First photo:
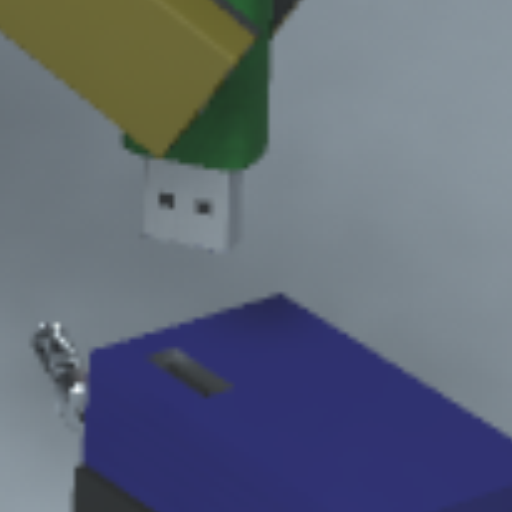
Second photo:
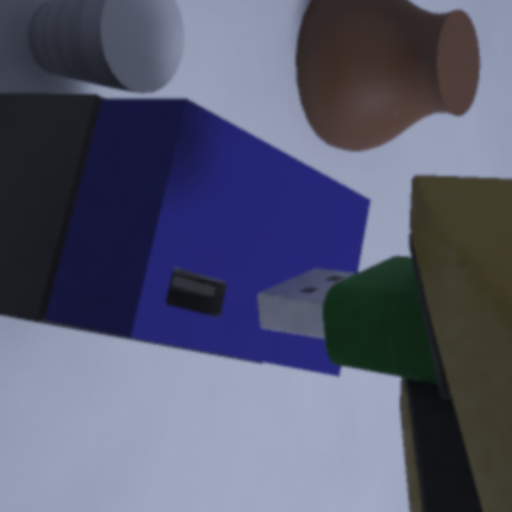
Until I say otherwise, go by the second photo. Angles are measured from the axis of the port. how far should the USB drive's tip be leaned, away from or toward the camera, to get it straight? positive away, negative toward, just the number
-5°
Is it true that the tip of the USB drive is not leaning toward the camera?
Yes
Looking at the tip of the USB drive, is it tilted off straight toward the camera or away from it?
Away
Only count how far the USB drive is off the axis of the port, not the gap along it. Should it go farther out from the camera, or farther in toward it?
Farther out from the camera, 3 mm.
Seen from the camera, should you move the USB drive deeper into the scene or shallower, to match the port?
Deeper
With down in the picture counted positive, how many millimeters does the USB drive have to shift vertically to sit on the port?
1 mm
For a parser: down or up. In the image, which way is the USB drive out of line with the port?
up
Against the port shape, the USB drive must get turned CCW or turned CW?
CW
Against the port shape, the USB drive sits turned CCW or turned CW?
CCW
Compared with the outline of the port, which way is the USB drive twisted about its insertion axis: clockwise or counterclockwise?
It's twisted counterclockwise.
